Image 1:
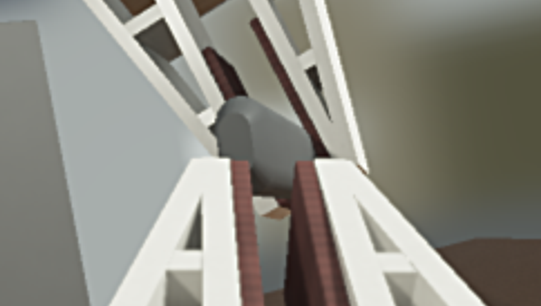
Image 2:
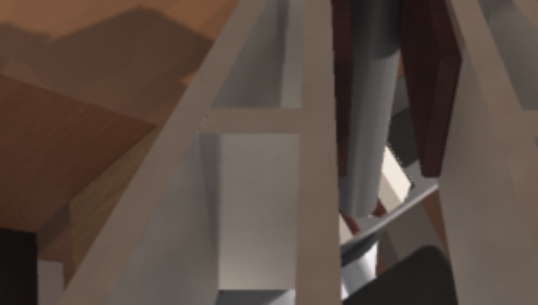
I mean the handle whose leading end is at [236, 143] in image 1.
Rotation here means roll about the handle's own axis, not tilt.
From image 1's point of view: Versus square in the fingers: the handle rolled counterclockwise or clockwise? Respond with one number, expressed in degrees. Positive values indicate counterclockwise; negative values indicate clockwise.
-20
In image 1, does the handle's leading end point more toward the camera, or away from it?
toward
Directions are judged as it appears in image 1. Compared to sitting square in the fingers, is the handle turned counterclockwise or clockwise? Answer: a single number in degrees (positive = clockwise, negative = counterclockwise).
20
